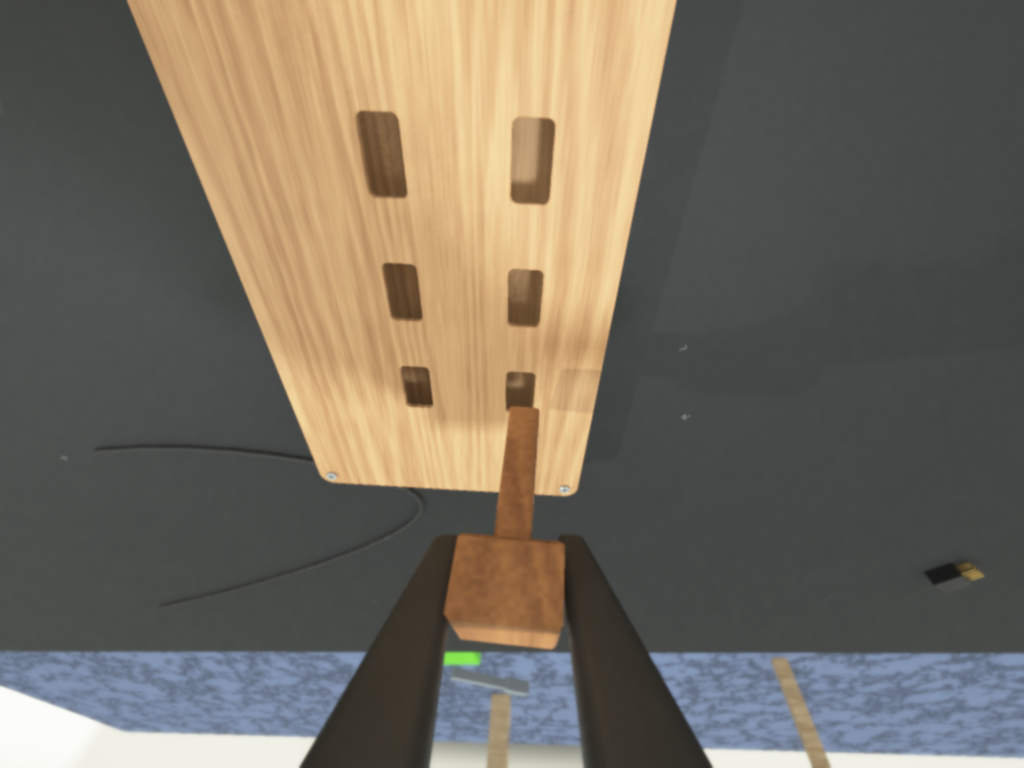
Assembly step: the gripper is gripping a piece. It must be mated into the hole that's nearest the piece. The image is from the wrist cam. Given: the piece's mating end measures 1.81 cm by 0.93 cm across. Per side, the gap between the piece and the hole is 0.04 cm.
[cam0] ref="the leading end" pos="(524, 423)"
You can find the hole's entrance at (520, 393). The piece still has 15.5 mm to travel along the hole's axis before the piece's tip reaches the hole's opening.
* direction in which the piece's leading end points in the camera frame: [0.10, -0.76, 0.64]

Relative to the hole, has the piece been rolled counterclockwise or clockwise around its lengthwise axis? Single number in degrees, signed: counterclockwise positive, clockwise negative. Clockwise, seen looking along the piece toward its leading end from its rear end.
2

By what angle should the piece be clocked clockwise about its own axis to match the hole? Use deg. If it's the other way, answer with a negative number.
2
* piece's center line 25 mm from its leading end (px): (517, 495)
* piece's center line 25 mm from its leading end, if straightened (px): (522, 486)
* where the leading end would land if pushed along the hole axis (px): (525, 393)

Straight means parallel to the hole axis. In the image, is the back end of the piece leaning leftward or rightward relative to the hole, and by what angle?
Leftward, 3°

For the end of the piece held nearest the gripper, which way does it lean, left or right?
left

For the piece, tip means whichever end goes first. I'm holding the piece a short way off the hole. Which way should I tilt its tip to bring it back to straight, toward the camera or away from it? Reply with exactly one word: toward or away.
away

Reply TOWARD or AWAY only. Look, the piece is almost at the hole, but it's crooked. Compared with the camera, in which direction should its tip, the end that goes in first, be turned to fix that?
AWAY
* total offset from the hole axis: 0.0020 m
